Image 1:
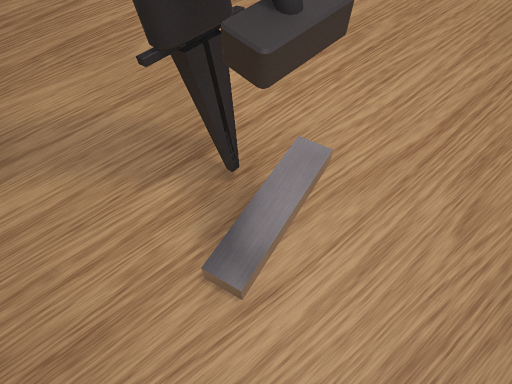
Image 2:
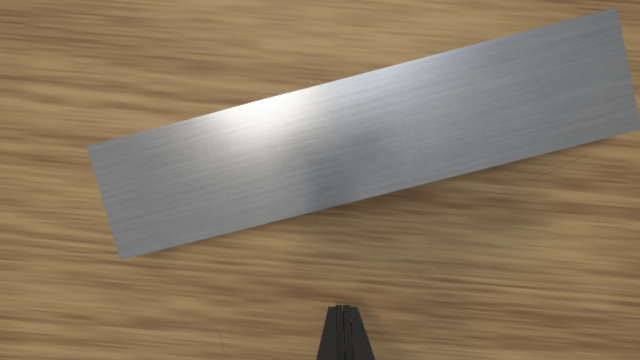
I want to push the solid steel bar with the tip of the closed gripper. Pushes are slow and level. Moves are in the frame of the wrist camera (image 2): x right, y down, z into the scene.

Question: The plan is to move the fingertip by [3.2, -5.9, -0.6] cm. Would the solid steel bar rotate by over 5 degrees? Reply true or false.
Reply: true

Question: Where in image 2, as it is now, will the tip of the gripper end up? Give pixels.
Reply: [448, 123]

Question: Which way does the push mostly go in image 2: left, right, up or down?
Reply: up

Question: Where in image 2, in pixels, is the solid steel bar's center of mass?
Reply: [358, 138]

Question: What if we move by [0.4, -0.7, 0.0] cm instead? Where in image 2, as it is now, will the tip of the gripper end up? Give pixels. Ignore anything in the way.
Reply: [356, 294]

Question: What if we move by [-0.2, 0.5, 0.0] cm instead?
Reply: [337, 330]
